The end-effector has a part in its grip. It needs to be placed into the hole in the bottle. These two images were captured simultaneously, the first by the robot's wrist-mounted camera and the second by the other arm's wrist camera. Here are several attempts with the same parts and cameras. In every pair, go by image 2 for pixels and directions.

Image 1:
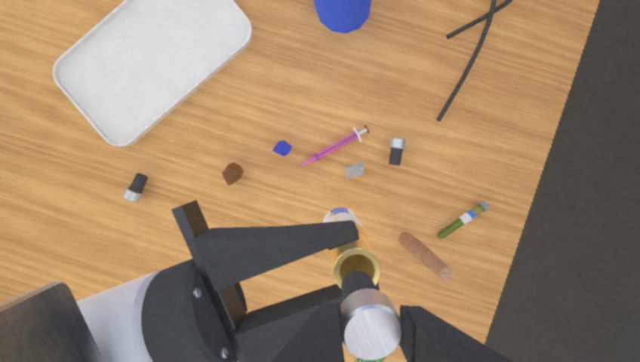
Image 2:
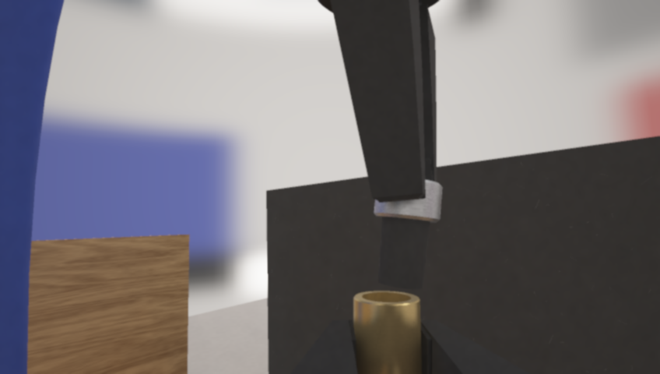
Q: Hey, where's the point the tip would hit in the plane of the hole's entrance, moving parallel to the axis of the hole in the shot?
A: (400, 298)

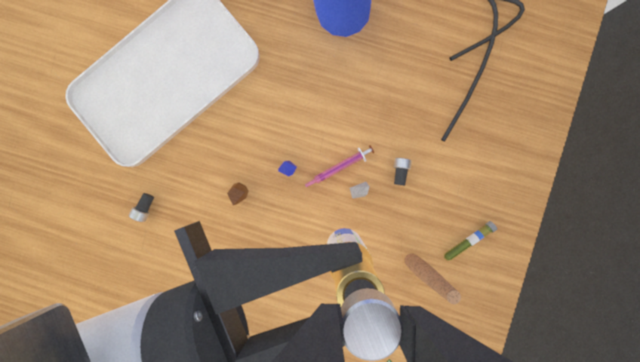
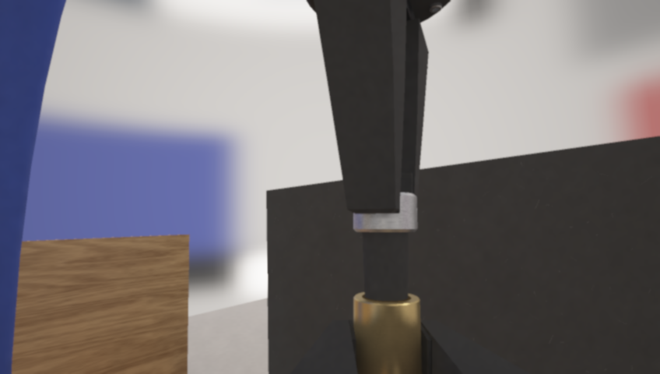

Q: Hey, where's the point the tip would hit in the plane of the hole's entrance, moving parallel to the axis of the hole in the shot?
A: (386, 296)
